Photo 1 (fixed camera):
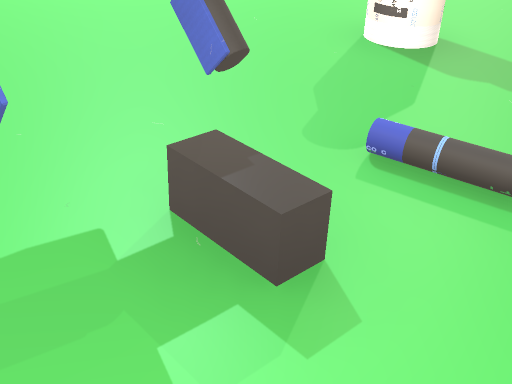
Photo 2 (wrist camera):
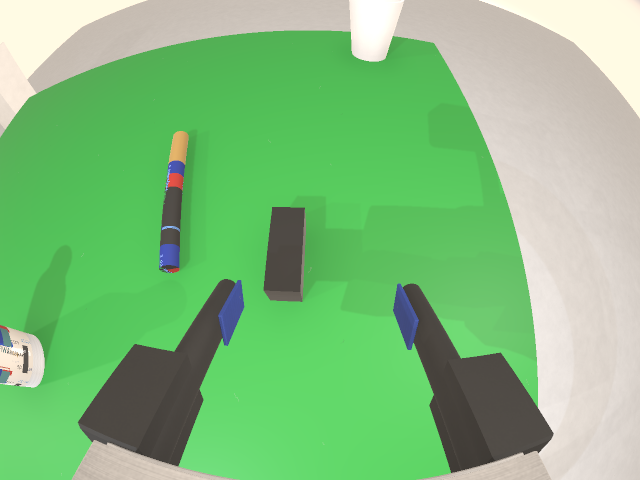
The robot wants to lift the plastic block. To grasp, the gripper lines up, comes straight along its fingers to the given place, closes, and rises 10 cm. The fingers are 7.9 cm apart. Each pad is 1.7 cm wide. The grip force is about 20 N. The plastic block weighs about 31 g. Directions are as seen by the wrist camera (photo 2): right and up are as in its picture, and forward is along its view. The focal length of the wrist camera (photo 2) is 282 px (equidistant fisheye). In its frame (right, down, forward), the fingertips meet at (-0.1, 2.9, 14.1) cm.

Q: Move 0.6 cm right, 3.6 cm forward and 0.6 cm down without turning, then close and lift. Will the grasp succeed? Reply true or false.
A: false
